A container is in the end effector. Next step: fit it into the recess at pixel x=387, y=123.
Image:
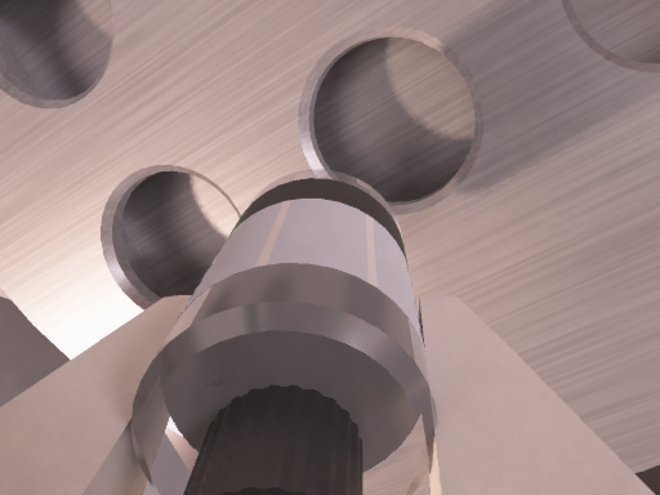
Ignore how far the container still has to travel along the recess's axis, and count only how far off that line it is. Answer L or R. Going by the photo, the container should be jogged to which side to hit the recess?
R
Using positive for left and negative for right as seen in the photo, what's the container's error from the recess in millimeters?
+8.8 mm
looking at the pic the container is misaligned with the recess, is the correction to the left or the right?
to the right
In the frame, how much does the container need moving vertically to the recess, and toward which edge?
22.2 mm, toward the top edge
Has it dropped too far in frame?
Yes
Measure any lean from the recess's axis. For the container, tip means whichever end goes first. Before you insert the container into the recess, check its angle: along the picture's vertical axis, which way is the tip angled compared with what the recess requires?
Up
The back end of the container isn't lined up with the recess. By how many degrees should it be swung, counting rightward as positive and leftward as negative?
-14°
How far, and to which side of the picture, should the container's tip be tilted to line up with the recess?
14° to the right
